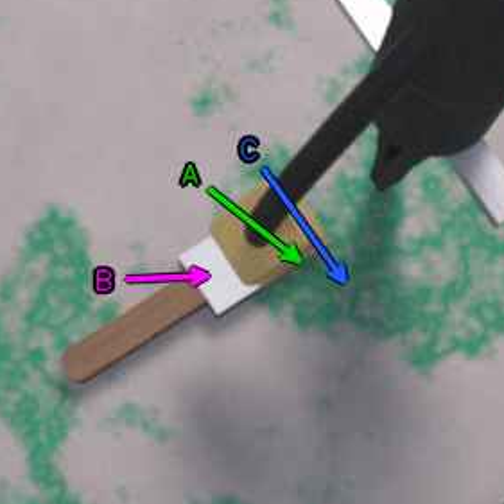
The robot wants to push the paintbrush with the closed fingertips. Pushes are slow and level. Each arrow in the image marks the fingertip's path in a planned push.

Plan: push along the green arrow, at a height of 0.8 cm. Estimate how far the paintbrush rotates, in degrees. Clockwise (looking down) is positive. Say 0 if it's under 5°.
27
